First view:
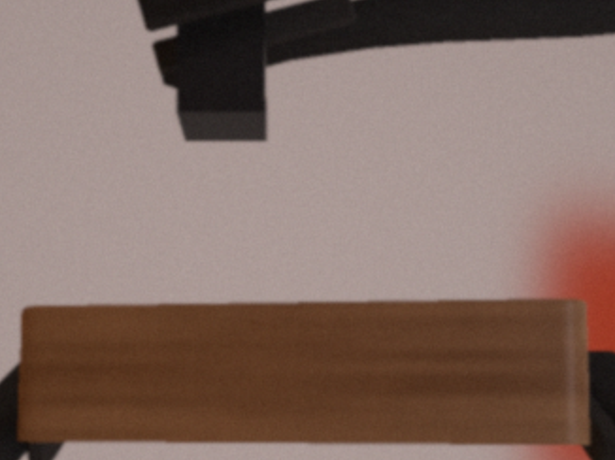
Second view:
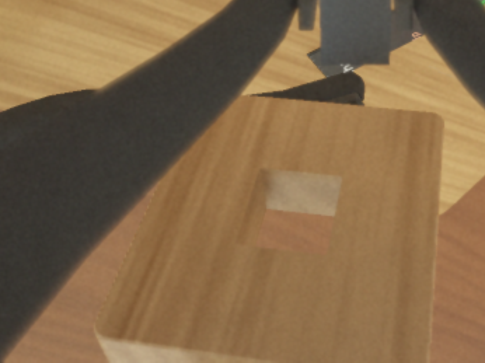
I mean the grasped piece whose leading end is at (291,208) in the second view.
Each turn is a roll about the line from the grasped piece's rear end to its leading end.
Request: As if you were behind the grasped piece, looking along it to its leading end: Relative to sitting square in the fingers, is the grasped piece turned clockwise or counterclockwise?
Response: Counterclockwise
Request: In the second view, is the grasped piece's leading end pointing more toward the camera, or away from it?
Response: Toward
